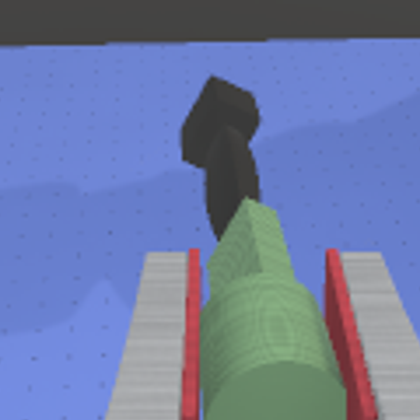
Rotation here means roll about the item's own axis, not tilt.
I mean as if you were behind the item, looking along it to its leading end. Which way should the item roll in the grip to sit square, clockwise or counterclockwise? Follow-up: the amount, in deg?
28° counterclockwise
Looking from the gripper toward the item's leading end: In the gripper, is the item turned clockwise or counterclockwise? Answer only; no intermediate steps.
clockwise
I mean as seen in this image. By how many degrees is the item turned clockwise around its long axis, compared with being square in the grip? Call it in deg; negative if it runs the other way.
28
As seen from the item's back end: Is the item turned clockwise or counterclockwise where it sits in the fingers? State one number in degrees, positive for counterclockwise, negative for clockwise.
-28
